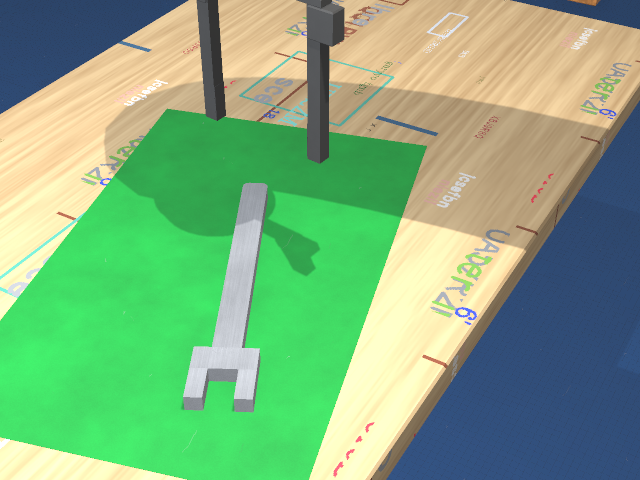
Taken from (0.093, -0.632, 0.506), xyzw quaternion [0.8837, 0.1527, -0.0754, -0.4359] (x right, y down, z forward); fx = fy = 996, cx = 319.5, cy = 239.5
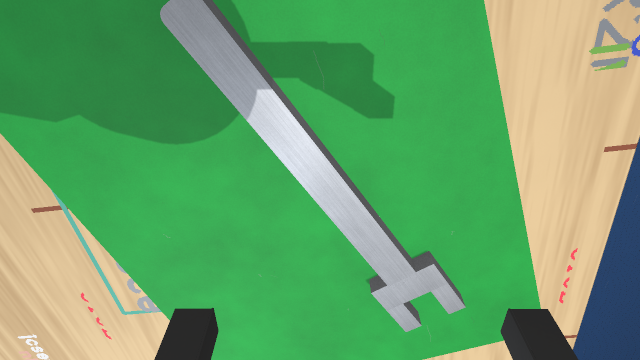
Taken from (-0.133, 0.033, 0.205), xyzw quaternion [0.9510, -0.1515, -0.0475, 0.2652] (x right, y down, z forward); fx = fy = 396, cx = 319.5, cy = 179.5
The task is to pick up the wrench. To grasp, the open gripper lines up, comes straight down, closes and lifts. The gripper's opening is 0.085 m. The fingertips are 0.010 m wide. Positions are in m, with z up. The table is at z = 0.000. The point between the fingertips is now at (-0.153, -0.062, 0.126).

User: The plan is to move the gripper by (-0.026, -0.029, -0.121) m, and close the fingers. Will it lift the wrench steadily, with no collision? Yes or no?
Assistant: No

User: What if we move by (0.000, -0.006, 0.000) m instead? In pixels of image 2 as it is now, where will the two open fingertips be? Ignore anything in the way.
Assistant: (225, 332) and (505, 333)

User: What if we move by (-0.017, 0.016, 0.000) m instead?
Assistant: (137, 294) and (437, 294)

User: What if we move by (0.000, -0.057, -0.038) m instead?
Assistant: (292, 331) and (481, 331)
